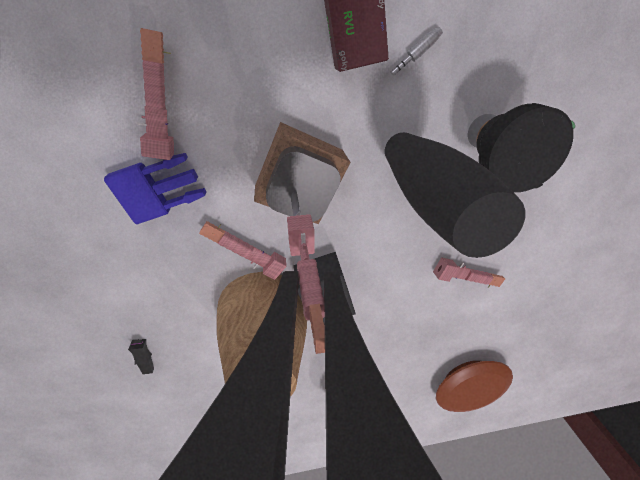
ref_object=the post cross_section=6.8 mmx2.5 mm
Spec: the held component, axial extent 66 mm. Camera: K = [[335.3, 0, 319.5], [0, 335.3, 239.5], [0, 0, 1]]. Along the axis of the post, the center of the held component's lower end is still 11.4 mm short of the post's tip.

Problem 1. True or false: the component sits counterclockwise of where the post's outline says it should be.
True.
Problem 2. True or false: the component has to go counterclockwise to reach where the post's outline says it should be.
False.
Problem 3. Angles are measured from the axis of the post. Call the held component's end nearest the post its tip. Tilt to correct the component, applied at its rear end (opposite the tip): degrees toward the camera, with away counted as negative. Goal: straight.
9.0°
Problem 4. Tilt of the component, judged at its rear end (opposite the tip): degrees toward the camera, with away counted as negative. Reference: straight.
-9.0°
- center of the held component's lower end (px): [299, 228]
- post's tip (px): [297, 217]
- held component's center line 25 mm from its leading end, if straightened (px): [304, 256]
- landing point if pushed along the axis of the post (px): [297, 217]
